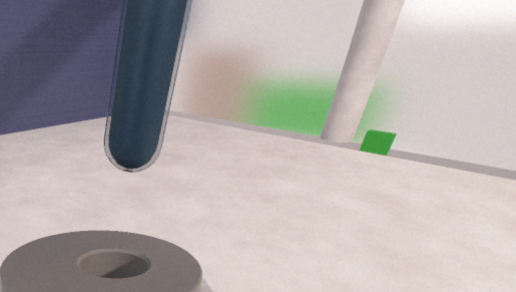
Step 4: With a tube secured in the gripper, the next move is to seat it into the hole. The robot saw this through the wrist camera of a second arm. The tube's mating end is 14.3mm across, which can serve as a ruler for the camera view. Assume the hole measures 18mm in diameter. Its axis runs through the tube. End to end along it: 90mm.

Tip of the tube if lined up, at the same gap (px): (115, 173)
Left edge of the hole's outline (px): (79, 260)
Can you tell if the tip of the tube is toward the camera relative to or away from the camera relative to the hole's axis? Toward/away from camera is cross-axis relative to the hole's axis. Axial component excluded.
Away
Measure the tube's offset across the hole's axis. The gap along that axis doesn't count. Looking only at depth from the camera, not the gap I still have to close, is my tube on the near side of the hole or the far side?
It's on the far side.
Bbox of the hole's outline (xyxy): [79, 249, 148, 276]
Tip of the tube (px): (127, 171)
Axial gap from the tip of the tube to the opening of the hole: 23 mm
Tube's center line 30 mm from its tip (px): (151, 33)
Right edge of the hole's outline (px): (148, 262)
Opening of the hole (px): (113, 261)
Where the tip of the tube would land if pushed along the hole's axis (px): (125, 254)
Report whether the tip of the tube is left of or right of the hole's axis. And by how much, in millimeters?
Right, 3 mm
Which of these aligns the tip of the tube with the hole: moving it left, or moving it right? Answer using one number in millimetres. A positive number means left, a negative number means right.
3
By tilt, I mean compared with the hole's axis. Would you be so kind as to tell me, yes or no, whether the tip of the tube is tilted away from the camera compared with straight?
Yes
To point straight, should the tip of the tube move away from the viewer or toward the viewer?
toward
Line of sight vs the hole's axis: 67 deg
